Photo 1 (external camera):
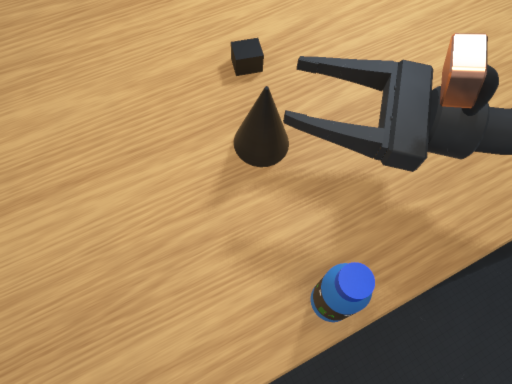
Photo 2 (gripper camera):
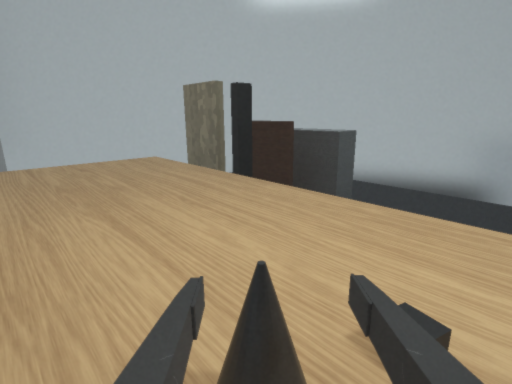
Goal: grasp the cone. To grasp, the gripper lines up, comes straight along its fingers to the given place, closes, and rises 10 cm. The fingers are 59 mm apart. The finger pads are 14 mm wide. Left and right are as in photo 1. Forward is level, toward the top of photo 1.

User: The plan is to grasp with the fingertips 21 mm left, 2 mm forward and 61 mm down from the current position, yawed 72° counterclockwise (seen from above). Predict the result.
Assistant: It's held firmly, and lifts cleanly.
